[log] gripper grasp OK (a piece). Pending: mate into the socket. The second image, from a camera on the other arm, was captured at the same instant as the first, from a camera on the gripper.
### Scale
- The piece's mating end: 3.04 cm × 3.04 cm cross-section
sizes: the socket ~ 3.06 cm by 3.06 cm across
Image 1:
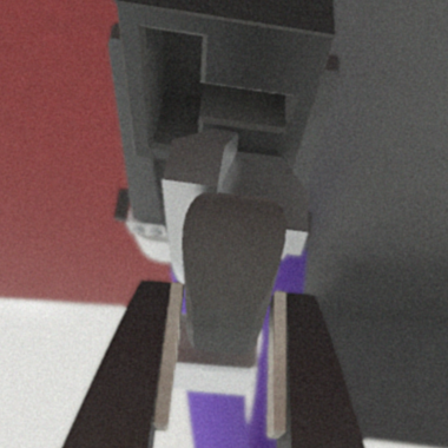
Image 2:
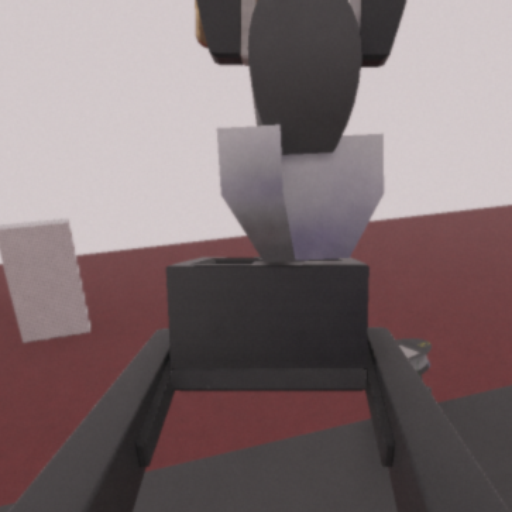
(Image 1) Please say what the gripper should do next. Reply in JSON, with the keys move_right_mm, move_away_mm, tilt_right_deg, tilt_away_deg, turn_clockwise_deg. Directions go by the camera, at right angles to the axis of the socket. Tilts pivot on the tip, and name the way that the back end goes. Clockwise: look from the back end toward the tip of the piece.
{"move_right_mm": -7.5, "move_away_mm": -15.2, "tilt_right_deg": 2, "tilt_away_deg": 2, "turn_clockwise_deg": 2}
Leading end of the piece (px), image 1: x=246, y=160
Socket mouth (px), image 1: x=219, y=105
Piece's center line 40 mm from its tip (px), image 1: x=225, y=304
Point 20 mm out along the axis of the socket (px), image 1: x=209, y=176
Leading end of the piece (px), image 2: x=306, y=259
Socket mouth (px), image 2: x=271, y=260
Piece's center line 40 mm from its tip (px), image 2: x=298, y=48
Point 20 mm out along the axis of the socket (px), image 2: x=270, y=170
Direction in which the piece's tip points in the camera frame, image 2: [0.05, 0.98, 0.17]
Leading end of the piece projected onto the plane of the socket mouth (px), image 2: x=306, y=263
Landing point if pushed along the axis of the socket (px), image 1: x=246, y=157

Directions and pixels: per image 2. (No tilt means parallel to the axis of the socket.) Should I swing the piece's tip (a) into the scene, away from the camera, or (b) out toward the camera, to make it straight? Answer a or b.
a

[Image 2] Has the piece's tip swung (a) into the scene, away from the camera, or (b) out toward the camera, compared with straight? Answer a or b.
b
